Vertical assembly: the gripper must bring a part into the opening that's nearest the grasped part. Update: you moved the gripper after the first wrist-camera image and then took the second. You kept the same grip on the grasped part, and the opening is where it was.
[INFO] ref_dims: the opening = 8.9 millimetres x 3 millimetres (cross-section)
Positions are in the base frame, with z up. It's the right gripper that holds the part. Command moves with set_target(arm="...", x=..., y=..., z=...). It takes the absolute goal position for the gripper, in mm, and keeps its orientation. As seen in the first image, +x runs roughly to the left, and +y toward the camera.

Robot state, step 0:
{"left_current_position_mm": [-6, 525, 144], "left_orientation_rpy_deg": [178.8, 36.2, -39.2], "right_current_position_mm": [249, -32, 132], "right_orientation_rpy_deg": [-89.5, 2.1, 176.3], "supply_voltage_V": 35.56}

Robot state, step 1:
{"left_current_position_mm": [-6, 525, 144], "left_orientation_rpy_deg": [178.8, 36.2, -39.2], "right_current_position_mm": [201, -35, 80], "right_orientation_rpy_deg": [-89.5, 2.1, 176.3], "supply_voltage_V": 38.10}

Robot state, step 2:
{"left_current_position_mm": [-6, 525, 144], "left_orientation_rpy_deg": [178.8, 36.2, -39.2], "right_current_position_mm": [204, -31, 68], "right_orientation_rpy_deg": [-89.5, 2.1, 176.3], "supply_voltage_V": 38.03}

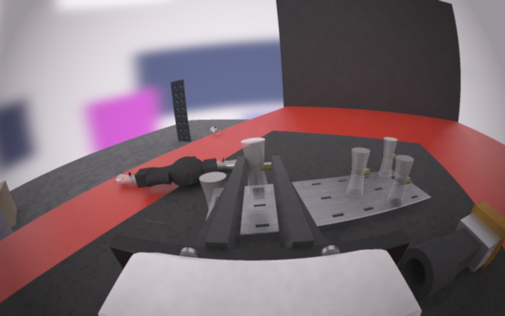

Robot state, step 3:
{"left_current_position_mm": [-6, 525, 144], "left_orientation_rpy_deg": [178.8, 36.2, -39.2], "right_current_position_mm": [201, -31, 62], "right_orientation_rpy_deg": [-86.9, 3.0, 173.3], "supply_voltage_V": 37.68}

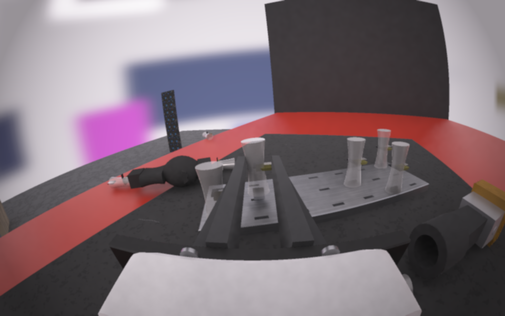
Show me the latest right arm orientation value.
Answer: [-86.9, 3.0, 173.3]
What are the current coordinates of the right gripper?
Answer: [201, -31, 62]
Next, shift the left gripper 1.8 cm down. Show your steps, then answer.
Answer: Now at [-6, 525, 144]
Move by [0, 0, -18]
x: -6 + 0 = -6
y: 525 + 0 = 525
z: 144 - 18 = 126
Answer: set_target(arm="left", x=-6, y=525, z=126)
